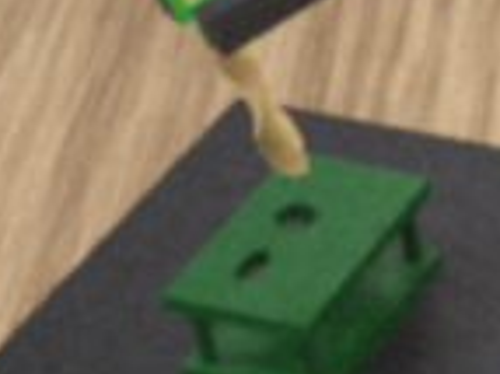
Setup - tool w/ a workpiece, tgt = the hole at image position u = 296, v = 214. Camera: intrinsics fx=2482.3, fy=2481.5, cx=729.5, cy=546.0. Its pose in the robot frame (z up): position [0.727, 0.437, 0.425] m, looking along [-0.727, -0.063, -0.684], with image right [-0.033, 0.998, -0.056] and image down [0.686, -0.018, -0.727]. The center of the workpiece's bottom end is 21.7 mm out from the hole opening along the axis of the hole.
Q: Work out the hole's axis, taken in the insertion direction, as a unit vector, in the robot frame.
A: [0.00, 0.00, -1.00]
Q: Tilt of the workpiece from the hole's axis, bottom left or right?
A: Right
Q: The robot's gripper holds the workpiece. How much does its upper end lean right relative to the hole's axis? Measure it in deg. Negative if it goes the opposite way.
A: -12
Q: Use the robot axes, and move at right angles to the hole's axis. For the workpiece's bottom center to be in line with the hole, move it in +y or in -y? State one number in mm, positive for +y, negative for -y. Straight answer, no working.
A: -4
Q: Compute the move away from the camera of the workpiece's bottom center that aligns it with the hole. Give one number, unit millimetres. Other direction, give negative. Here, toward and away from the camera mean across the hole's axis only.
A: 11
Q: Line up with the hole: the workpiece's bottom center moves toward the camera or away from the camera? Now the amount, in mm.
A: Away, 11 mm
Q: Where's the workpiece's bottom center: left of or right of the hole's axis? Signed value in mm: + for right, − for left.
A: 1
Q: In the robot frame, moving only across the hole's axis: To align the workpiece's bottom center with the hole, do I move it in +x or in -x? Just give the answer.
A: -x
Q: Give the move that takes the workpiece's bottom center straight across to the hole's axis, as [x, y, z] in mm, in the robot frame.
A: [-10.5, -4.3, 0.0]
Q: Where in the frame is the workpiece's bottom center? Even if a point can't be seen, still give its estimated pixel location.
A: (291, 168)
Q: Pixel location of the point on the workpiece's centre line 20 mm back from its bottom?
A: (261, 105)
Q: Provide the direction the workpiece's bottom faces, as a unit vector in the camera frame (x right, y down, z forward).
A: [0.25, 0.66, 0.71]
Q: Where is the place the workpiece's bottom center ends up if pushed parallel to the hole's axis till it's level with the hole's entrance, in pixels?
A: (306, 238)
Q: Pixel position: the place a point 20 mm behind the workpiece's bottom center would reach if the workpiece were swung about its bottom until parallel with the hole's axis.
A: (277, 100)
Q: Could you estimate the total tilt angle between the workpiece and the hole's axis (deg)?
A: 12°
